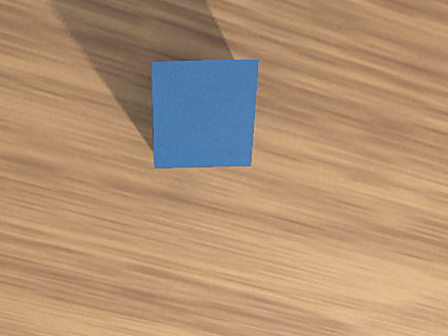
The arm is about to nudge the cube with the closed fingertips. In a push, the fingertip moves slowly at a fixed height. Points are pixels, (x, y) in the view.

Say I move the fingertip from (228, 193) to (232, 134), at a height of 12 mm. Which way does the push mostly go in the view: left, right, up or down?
up

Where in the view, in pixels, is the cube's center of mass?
(197, 112)

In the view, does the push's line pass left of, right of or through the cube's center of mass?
Right of it

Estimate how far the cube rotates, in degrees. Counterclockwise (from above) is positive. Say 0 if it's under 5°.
20
